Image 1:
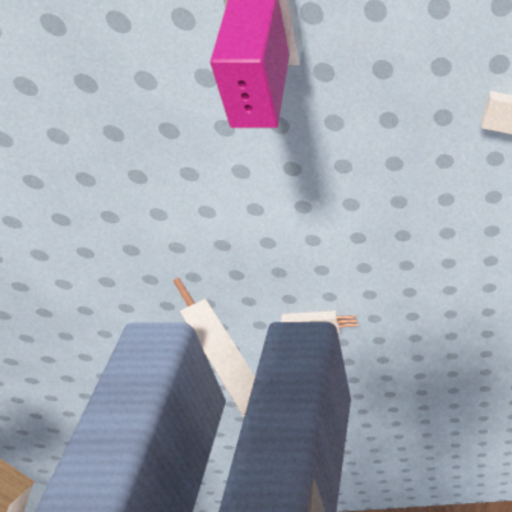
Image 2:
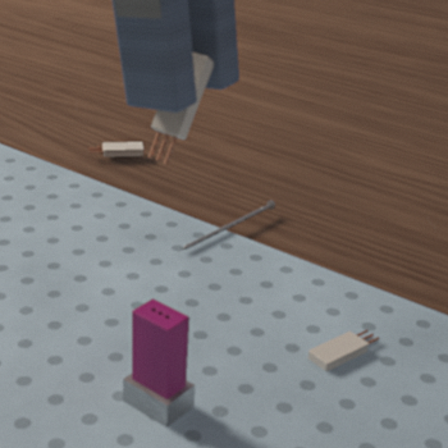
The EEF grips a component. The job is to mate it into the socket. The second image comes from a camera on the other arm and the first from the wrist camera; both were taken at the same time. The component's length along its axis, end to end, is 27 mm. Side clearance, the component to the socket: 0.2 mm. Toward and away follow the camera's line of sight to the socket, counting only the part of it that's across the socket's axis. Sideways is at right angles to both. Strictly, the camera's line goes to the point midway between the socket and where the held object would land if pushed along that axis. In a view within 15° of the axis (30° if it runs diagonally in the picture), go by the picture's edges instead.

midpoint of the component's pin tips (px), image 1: (183, 292)
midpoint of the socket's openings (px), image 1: (245, 96)
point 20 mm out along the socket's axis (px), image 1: (229, 167)
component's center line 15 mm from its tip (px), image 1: (226, 361)
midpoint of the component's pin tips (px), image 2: (157, 160)
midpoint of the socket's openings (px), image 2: (160, 313)
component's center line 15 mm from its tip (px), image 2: (179, 102)
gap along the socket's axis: 47.3 mm
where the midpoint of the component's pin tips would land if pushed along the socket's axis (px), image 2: (154, 317)
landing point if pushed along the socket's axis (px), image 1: (230, 97)

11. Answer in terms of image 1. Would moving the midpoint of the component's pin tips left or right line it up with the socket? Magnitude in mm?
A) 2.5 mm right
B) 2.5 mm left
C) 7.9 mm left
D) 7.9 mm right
A

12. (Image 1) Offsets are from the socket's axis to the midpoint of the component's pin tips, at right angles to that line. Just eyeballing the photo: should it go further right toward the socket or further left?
It should go further right.

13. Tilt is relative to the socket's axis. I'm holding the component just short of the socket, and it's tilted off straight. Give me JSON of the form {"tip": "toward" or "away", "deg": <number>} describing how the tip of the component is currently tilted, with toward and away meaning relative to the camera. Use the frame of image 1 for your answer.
{"tip": "away", "deg": 16}

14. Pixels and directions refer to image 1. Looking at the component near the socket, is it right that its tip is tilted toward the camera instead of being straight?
No

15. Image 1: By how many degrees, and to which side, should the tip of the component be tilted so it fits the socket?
29° to the right
